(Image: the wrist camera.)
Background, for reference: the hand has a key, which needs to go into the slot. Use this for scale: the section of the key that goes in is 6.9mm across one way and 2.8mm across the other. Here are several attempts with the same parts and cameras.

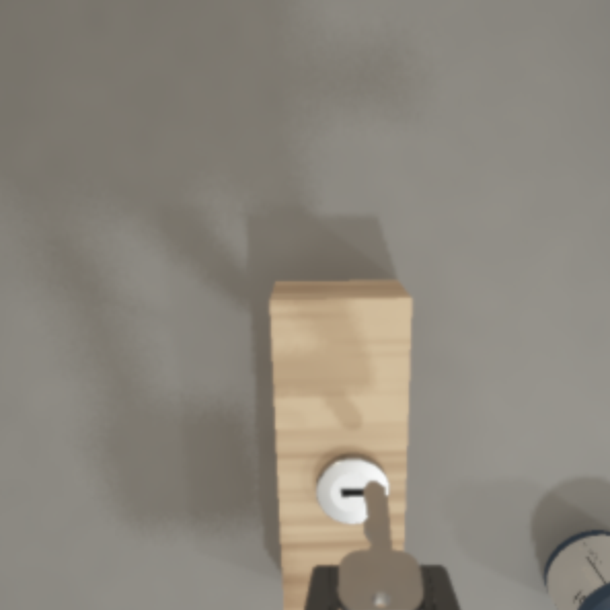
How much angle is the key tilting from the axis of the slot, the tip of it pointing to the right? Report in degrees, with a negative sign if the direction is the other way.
4

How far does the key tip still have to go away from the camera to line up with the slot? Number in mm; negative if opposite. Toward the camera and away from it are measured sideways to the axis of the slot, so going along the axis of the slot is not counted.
8.3
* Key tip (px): (373, 483)
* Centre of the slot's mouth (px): (352, 492)
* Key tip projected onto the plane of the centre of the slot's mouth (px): (369, 464)
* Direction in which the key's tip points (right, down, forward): [0.00, -0.52, 0.85]

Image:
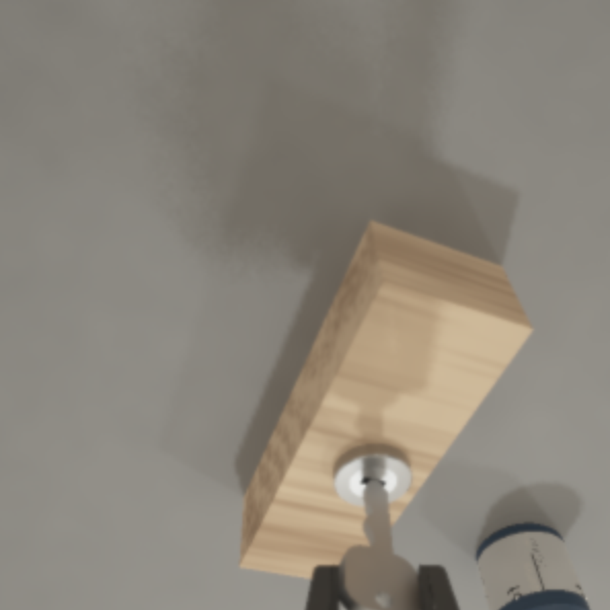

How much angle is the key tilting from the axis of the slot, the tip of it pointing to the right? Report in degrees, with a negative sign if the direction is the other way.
3

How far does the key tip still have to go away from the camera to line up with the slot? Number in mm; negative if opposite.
0.1
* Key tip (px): (373, 483)
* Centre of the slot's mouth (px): (373, 482)
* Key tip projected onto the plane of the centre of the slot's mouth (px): (373, 482)
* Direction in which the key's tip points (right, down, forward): [0.00, -0.52, 0.85]

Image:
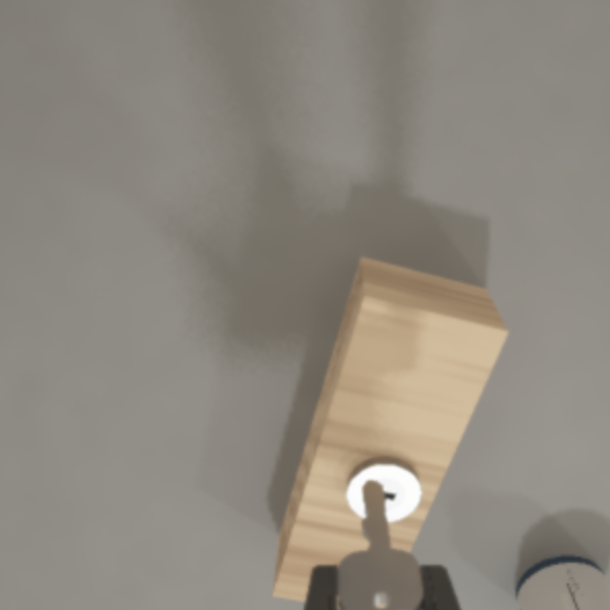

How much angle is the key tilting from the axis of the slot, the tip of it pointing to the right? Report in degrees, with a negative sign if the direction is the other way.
-1

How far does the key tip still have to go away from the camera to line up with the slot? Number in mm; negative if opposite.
11.5
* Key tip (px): (370, 482)
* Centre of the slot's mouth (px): (383, 494)
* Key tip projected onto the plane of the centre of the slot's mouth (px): (369, 464)
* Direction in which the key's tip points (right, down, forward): [-0.02, -0.53, 0.85]

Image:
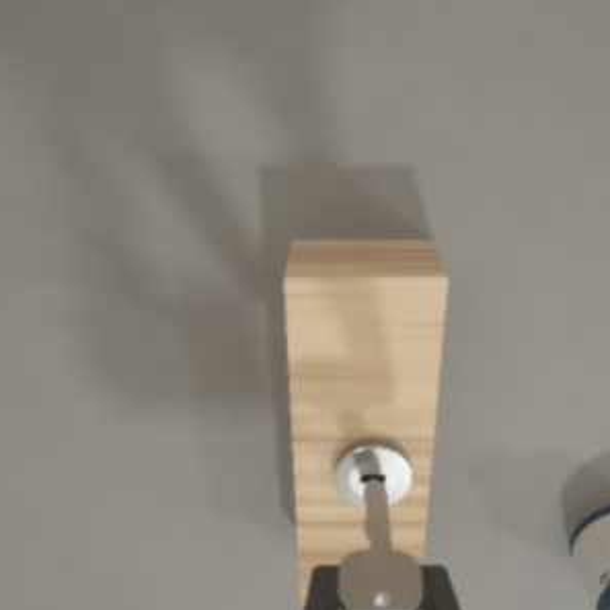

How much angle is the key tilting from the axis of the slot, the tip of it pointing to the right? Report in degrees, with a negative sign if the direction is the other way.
0

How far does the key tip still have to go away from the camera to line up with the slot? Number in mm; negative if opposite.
0.0
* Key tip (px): (373, 483)
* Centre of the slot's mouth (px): (373, 479)
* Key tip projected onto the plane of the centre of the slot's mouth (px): (373, 479)
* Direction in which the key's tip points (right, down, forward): [0.00, -0.52, 0.85]

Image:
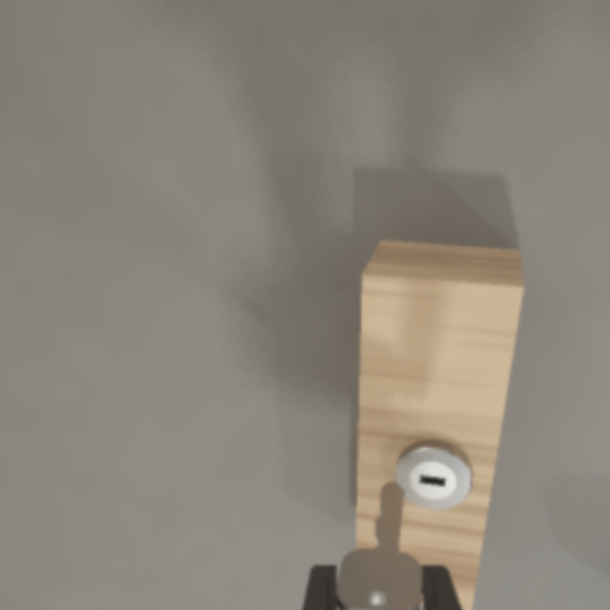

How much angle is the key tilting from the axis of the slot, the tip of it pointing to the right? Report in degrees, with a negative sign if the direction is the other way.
-4

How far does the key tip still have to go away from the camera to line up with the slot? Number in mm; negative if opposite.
0.3
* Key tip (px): (392, 485)
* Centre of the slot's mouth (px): (432, 480)
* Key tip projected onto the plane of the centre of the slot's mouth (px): (395, 472)
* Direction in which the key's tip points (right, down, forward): [0.14, -0.50, 0.85]

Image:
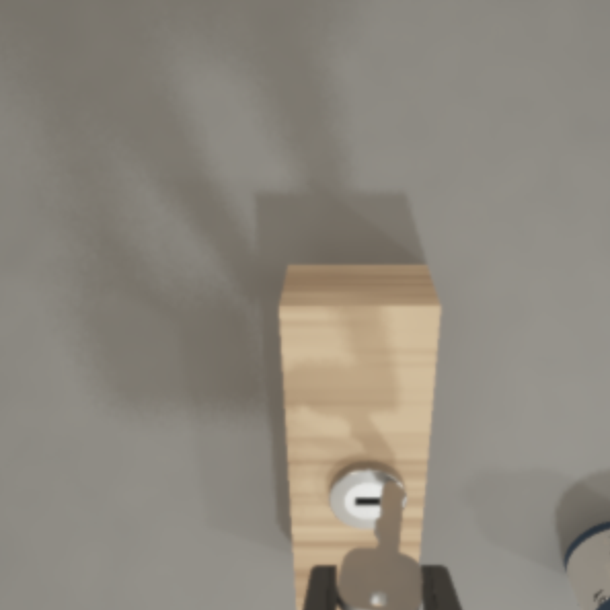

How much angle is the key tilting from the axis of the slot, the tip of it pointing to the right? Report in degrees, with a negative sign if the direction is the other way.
8

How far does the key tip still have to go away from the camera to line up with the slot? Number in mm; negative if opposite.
5.7
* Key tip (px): (392, 485)
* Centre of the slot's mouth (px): (367, 501)
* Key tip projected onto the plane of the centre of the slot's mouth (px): (392, 483)
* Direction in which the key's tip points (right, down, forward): [0.14, -0.51, 0.85]

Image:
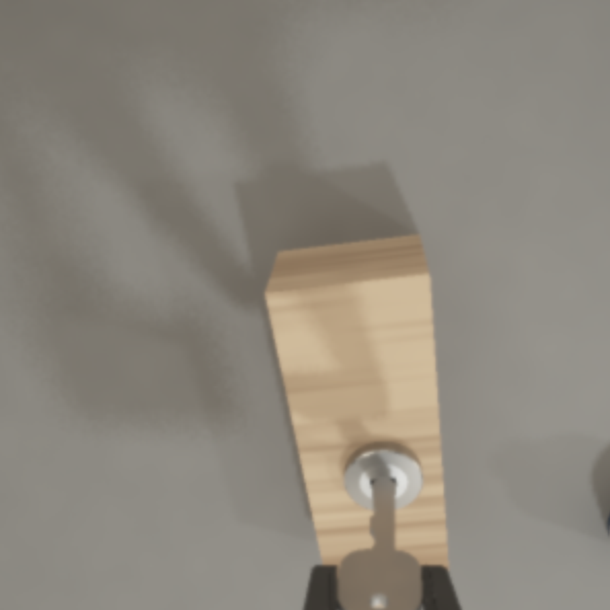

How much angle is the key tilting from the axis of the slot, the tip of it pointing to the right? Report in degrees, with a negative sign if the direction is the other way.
3

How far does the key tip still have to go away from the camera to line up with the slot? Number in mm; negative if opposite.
1.2
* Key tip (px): (383, 479)
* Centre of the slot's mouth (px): (383, 482)
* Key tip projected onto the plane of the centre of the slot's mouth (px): (383, 479)
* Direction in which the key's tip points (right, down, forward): [0.07, -0.56, 0.83]

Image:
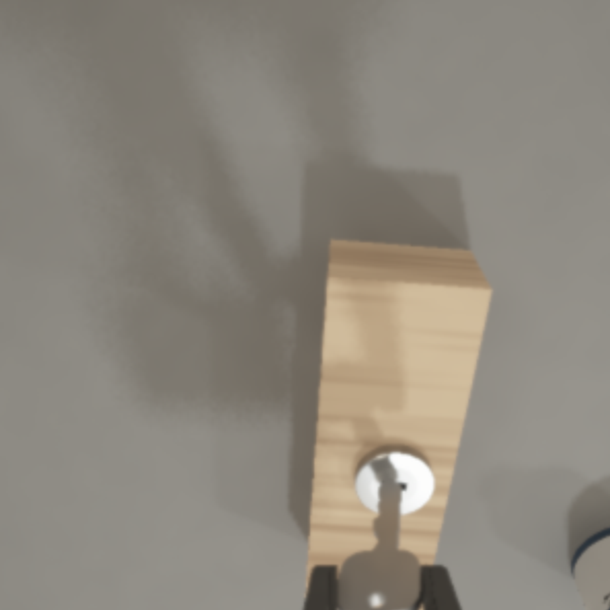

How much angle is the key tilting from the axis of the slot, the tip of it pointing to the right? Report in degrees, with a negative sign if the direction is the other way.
7

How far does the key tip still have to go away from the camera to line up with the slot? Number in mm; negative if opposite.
1.4
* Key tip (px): (389, 482)
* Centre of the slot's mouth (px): (394, 486)
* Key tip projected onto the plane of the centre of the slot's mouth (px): (389, 482)
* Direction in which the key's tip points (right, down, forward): [0.12, -0.53, 0.84]
